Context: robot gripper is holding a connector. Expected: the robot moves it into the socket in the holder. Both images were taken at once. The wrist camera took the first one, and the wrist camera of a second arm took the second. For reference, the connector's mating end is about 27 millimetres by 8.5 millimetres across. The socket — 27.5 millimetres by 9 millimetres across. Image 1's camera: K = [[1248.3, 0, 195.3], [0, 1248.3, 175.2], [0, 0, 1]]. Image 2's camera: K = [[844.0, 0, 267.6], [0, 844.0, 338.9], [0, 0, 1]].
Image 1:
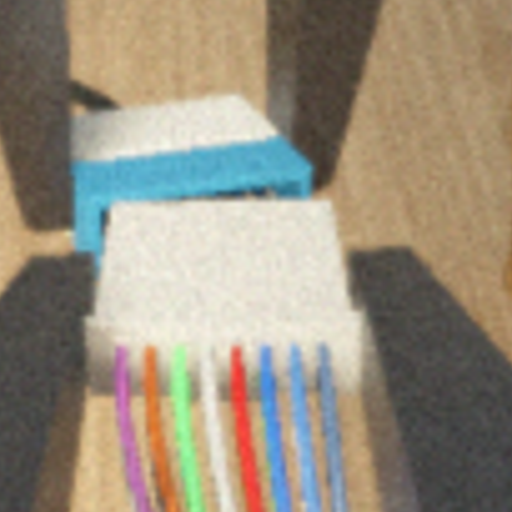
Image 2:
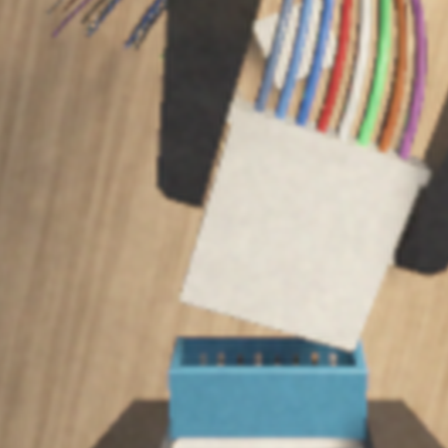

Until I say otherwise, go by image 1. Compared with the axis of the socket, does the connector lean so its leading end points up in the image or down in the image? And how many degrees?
Up, 3°
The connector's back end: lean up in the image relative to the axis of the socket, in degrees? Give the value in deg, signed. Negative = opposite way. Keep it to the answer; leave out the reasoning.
-3
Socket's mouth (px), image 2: x=268, y=352
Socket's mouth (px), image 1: x=203, y=225
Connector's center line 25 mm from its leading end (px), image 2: x=320, y=160
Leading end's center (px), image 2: x=266, y=316
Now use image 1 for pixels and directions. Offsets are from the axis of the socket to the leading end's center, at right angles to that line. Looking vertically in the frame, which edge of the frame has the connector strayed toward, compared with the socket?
The top edge
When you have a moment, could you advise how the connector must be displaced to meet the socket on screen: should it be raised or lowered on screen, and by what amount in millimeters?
Lowered, 3 mm
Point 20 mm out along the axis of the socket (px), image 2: x=268, y=233
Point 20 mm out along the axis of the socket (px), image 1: x=253, y=293
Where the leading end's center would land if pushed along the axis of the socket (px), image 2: x=266, y=359
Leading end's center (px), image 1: x=221, y=230
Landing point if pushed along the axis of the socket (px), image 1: x=204, y=207
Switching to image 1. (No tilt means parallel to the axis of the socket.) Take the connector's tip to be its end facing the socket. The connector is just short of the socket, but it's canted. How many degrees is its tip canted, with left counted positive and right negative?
-18°
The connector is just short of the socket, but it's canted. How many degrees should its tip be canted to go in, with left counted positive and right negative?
+18°
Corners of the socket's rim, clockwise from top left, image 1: x=100, y=208, x=301, y=179, x=300, y=240, x=103, y=271
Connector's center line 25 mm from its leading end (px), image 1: x=222, y=339
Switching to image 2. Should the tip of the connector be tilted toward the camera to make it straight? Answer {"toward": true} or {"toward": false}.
{"toward": false}
